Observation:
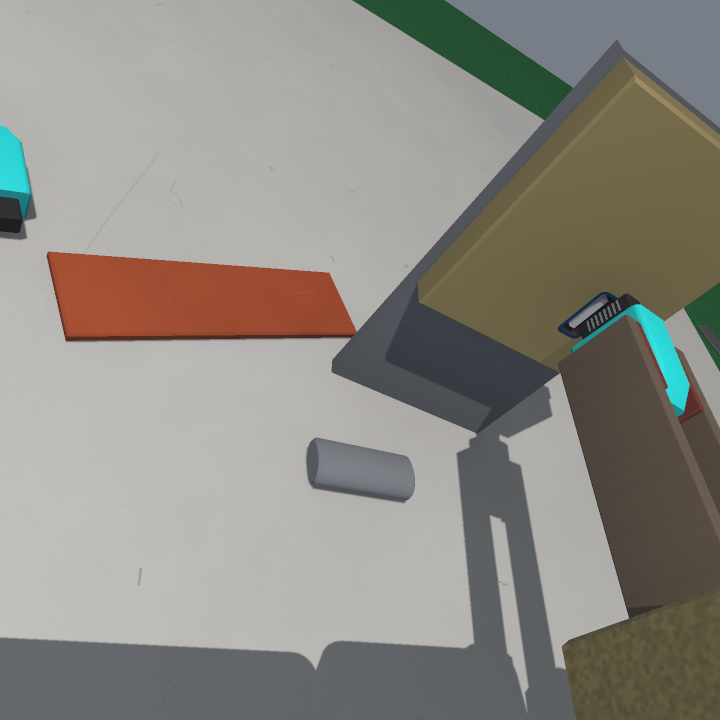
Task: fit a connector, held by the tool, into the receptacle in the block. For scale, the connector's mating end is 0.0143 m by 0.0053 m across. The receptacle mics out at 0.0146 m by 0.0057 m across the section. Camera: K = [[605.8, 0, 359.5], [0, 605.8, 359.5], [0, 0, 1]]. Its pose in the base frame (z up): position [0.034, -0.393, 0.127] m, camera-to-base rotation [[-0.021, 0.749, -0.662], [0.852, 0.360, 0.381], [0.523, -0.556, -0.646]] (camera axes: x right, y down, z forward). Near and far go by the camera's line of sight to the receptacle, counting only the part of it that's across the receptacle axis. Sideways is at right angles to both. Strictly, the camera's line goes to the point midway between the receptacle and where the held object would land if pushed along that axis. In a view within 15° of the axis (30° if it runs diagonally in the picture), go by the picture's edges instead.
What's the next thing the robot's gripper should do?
Twist the connector 3° counterclockwise, as seen from its tail end. Shift the connector 4.3 mm left and 3.5 mm farther from the camera. Then guide it straight in.
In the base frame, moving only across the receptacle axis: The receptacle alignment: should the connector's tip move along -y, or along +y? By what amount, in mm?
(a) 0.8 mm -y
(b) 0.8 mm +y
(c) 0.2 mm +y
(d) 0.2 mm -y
b
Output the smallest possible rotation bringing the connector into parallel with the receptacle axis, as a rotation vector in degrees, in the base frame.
[0, 0, 1]
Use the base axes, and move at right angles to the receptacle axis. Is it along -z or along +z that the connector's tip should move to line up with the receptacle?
-z
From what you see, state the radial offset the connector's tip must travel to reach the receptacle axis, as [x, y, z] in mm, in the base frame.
[0.0, 0.8, -5.5]
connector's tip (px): x=608, y=314
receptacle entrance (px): x=589, y=316
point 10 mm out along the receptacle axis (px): x=598, y=344
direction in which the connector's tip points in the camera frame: [0.05, -0.73, 0.68]
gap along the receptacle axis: 4.7 mm
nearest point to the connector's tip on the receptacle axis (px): x=593, y=329
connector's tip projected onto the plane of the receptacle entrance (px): x=603, y=301
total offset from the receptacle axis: 5.6 mm
